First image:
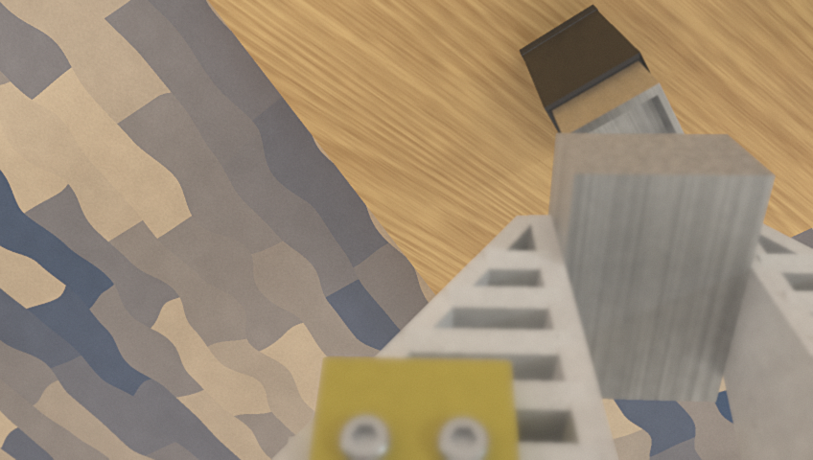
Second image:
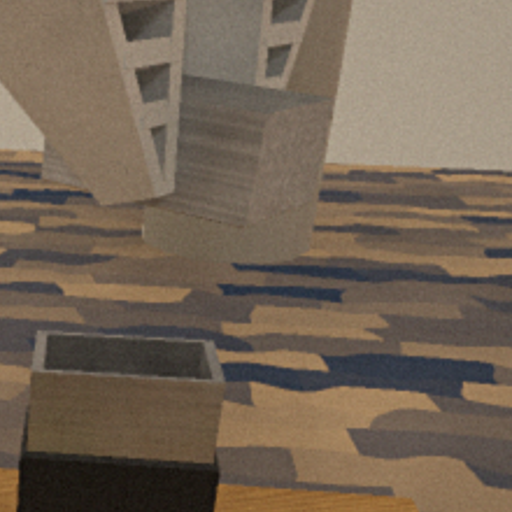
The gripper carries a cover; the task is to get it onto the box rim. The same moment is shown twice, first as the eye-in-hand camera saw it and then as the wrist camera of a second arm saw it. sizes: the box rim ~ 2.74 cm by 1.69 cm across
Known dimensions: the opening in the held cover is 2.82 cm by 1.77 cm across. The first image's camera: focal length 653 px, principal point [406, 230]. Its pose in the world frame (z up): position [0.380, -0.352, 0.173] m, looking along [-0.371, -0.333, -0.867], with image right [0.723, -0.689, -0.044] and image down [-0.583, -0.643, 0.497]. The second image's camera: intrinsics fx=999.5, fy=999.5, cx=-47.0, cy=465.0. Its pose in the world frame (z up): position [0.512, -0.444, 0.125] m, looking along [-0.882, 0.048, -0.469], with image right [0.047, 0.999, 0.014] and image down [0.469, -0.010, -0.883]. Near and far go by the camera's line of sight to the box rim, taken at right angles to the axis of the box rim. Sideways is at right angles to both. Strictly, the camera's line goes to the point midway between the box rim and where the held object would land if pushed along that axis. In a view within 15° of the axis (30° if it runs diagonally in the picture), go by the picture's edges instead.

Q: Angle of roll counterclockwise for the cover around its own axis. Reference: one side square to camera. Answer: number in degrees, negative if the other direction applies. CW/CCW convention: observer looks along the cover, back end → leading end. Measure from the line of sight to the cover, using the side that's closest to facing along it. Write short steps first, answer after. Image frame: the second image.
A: Across its leading end, its midline runs from [81, 170] to [279, 215]
Square to the camera, that would run from [64, 179] to [289, 203]
So it's rolled about 27° clockwise
So: -27
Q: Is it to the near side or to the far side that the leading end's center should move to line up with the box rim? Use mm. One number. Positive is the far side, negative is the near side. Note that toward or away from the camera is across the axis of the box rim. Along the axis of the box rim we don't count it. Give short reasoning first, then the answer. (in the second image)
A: The second image: leading end at [174, 191], box rim at [125, 355]
The first image: leading end at [623, 242], box rim at [644, 175]
Let g be the gap along the axis, d the offset away from the second image's camera, and s the offset to the right in the second image
s ≈ 4.5 mm
In the second image it looks 24.1 mm out along the axis: 0.93 g + 0.36 d - 0.01 s = 24.1
In the first image it looks -7.2 mm across the axis (right is positive): -0.99 d + 0.14 s = -7.2
Solving: g = 22.9 mm, d = 7.9 mm
So: -7.9
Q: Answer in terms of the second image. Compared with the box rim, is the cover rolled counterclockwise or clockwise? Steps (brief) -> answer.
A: Across its leading end, its midline runs from [81, 170] to [279, 215]
Matched to the box rim, that would run from [63, 181] to [288, 201]
So it's rolled about 33° clockwise
So: clockwise
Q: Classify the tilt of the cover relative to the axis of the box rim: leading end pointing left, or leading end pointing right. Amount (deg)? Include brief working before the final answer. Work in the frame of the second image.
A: Leading end at [174, 191]
10 mm back along its center line: [186, 119]
If it were straight, that would be at [183, 119]
The difference has a component of 3.3 px right
At about 7.27 px/mm, that's 3.3 / 7.27 = 0.5 mm
Its back end leans asin(0.5 / 10) = 3° that way, so its leading end points left
So: 3° left
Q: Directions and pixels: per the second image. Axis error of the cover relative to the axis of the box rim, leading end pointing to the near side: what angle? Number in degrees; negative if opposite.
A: -1
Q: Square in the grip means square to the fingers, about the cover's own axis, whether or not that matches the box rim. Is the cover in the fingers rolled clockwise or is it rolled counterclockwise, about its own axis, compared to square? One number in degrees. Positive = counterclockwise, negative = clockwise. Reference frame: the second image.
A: 0
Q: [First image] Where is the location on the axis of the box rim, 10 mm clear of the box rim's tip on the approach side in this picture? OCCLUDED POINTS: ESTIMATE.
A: [662, 201]
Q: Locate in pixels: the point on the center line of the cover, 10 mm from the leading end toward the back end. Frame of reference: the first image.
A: [641, 279]
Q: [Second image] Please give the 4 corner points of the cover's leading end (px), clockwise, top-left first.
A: [40, 180], [119, 160], [311, 202], [244, 229]
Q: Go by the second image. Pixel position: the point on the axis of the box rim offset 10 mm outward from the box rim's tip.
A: [132, 290]
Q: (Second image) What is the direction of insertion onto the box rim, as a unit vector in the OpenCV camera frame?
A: [-0.01, 0.88, 0.47]
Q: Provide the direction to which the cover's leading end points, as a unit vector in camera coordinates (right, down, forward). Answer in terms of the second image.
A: [-0.06, 0.87, 0.49]
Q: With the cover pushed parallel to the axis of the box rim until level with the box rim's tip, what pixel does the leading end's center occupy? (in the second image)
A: [157, 339]
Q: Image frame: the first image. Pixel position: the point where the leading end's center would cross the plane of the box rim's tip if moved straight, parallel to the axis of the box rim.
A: [590, 174]
